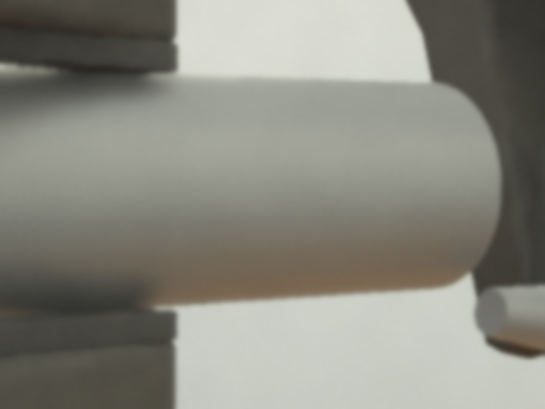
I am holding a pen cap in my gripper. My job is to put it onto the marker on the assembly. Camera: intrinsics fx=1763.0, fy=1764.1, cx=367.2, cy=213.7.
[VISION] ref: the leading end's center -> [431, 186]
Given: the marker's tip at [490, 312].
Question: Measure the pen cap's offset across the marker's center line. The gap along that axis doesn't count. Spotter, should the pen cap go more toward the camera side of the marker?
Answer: Yes
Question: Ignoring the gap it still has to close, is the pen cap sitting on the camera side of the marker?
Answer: No
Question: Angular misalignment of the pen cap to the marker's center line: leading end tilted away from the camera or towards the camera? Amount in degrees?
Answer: away, 1 degree
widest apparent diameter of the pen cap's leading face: 206 px
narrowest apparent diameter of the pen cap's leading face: 139 px
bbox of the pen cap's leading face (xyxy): [365, 83, 503, 288]
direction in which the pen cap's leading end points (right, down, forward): [0.76, -0.02, 0.65]
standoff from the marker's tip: 1.0 mm
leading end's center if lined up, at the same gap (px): [480, 311]
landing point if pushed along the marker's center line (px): [441, 187]
